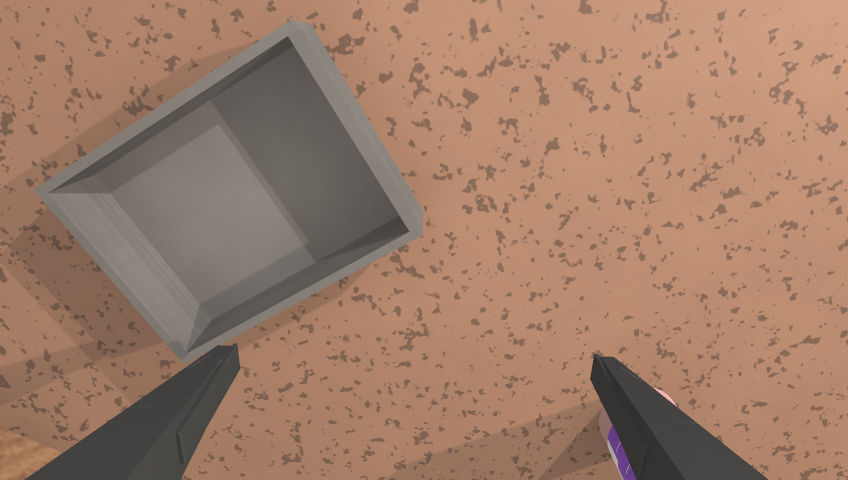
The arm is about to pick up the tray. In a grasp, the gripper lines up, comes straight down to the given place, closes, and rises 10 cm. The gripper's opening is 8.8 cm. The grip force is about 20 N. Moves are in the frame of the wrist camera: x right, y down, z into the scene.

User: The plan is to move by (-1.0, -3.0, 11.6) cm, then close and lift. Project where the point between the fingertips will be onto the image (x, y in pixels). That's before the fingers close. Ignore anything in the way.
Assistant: (397, 240)

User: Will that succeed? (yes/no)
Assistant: yes
